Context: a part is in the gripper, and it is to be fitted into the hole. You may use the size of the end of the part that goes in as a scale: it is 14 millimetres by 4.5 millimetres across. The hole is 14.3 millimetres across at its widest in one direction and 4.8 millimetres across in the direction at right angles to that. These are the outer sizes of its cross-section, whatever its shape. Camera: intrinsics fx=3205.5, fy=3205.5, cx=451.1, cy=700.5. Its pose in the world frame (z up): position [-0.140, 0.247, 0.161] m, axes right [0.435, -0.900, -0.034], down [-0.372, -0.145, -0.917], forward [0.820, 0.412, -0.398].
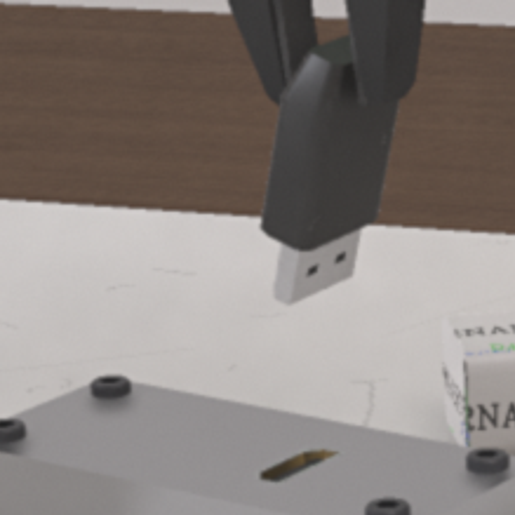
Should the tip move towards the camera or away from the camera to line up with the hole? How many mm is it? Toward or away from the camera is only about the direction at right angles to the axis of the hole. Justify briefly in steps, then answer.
Tip at [308, 285], hole at [295, 465]
Gap along the axis ≈ 24.2 mm
Pushed straight in, it lands at [317, 455]
Its miss has a component of 8.4 px away from the camera
Scale that way ≈ 2.38 px/mm
Offset = 8.4 / 2.38 = 3.5 mm
=> towards, 3.5 mm

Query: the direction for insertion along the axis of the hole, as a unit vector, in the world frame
[0.00, 0.00, -1.00]

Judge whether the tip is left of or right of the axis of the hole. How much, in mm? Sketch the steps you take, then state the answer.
Tip at [308, 285], hole at [295, 465]
Gap along the axis ≈ 24.2 mm
Pushed straight in, it lands at [317, 455]
Its miss has a component of 22.6 px right
Scale that way ≈ 7.29 px/mm
Offset = 22.6 / 7.29 = 3.1 mm
=> right, 3.1 mm

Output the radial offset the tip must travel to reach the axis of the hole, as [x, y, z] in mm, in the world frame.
[-4.6, 1.0, 0.0]

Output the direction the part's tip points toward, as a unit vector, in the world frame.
[0.08, 0.27, -0.96]

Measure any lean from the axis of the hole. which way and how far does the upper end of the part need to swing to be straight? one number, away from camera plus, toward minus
+12°

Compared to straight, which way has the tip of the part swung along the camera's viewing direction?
Away from the camera

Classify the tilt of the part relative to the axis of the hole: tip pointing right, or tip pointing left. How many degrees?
left, 12°

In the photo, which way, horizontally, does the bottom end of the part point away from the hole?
Left

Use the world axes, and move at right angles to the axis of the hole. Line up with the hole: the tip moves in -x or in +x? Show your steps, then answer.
Move right ≈ -3.1 mm, along [0.49, -0.87, 0.00]
Move away from the camera ≈ -3.5 mm, along [0.87, 0.49, 0.00]
x: -3.1 × 0.49 + -3.5 × 0.87 = -4.6 mm
=> -x

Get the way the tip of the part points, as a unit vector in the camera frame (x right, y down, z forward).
[-0.18, 0.81, 0.56]

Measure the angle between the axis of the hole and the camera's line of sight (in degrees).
71°
